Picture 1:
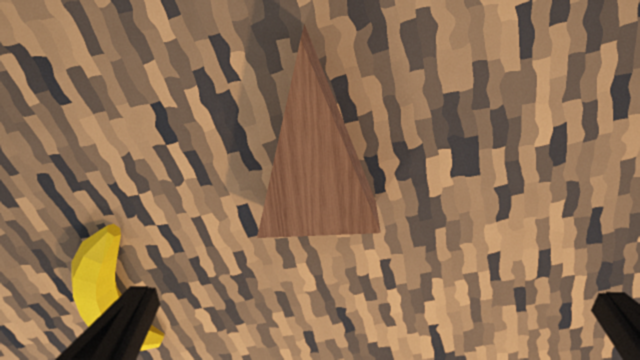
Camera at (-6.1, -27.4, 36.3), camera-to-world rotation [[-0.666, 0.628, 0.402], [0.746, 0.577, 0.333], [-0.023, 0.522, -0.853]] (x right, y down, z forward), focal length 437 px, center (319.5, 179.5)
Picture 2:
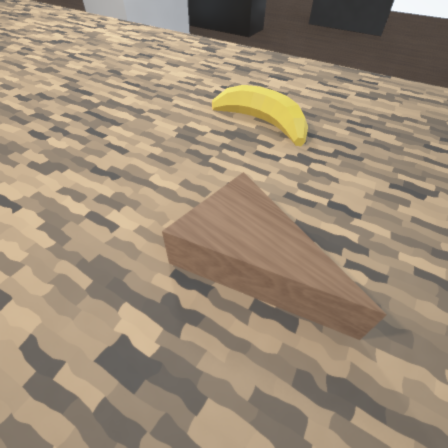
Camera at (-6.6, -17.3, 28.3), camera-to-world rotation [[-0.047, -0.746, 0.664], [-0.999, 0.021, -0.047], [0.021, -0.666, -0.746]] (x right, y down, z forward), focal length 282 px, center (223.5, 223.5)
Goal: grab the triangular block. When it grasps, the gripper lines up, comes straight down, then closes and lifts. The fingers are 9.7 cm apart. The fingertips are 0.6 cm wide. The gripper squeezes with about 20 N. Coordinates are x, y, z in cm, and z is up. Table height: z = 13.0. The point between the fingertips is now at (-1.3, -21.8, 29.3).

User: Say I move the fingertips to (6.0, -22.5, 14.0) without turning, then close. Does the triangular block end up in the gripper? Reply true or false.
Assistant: false

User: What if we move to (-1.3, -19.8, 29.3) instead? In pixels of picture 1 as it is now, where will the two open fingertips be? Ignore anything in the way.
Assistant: (230, 335) and (638, 341)

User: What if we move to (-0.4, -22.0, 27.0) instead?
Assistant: (162, 245) and (514, 248)

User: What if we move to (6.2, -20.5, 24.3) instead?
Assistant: (131, 315) and (373, 318)

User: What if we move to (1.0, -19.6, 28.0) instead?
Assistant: (199, 337) and (537, 342)

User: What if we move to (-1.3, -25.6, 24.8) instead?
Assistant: (94, 110) and (437, 111)
